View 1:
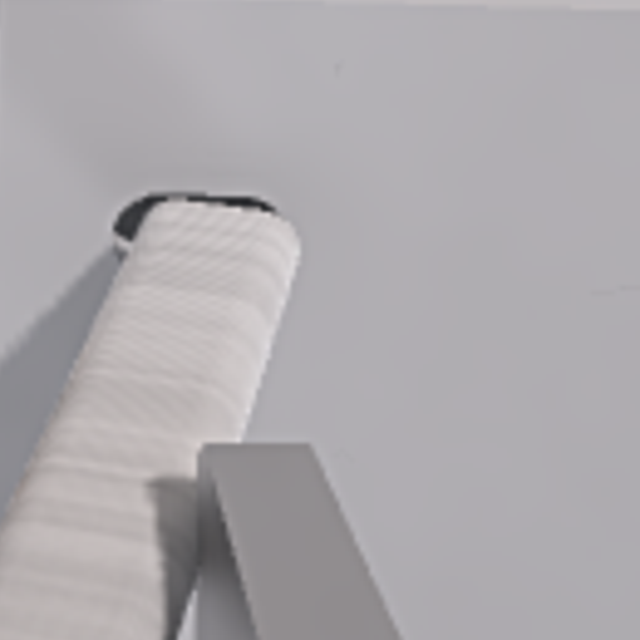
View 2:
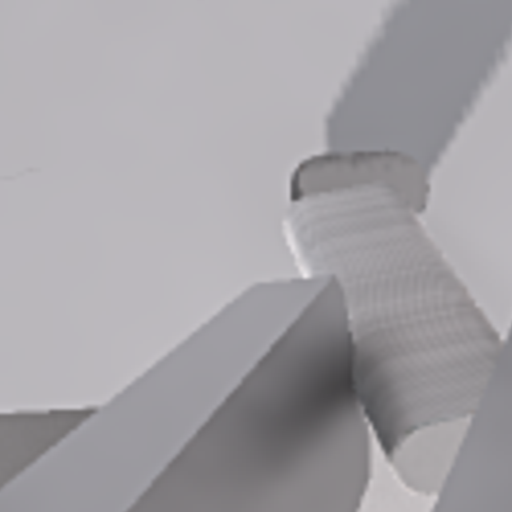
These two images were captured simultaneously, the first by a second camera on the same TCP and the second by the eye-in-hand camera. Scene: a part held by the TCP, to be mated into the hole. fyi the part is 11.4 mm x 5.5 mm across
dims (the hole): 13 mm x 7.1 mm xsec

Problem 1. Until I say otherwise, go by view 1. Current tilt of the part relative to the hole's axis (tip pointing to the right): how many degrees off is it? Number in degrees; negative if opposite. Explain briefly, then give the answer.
Tip at [220, 238]
30 mm back along its center line: [138, 446]
If it were straight, that would be at [295, 501]
The difference has a component of 136.2 px to the left
At about 16.46 px/mm, that's 136.2 / 16.46 = 8.3 mm
Its tail end leans asin(8.3 / 30) = 16° that way, so its tip points to the right
Answer: 16

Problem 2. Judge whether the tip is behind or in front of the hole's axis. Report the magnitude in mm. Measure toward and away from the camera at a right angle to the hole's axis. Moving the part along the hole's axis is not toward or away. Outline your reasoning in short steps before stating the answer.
View 1: tip at [220, 238], hole at [199, 237]
View 2: tip at [345, 217], hole at [359, 190]
Let g be the gap along the axis, d the offset away from view 1's camera, and s the offset to the right in view 1
s ≈ 1.5 mm
In view 1 it looks 0.4 mm out along the axis: 0.54 g + 0.84 d - 0.01 s = 0.4
In view 2 it looks 0.6 mm across the axis (right is positive): -0.89 d - 0.46 s = 0.6
Solving: g = 3.0 mm, d = -1.4 mm
Answer: 1.4 mm in front

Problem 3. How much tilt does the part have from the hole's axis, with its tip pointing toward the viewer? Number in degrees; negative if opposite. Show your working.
Tip at [220, 238]
30 mm back along its center line: [138, 446]
If it were straight, that would be at [295, 501]
The difference has a component of 71.8 px toward the viewer
At about 13.7 px/mm, that's 71.8 / 13.7 = 5.2 mm
Its tail end leans asin(5.2 / 30) = 10° that way, so its tip points away from the viewer
Answer: -10
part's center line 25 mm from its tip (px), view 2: [393, 301]
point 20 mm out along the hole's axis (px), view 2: [317, 240]
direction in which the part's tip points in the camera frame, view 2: [-0.32, -0.31, 0.89]
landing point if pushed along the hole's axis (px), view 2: [351, 209]
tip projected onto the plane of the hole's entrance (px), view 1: [214, 216]

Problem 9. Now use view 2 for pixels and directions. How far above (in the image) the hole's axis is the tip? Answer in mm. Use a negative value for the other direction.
-1.9

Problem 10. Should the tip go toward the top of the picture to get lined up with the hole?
yes
